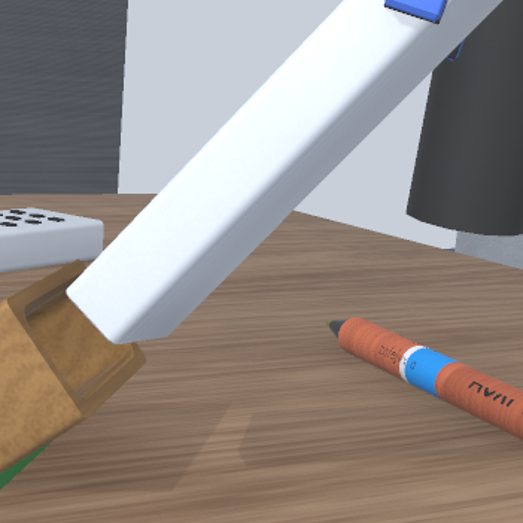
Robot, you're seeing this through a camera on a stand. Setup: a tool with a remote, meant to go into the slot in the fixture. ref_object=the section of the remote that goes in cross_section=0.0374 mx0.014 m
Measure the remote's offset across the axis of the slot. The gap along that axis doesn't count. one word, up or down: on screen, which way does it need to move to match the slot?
up
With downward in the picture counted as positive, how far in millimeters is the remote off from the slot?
+1.0 mm
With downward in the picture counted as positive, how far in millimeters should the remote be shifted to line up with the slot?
-1.0 mm
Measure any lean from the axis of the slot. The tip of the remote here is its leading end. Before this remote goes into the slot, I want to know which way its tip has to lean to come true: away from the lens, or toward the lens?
Away from the lens
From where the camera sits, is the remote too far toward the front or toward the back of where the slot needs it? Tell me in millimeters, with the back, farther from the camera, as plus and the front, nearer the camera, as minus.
+4.1 mm
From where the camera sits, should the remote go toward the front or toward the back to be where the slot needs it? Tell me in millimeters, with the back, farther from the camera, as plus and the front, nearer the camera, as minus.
-4.1 mm
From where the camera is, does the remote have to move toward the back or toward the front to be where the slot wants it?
front
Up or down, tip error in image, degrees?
Down 12°
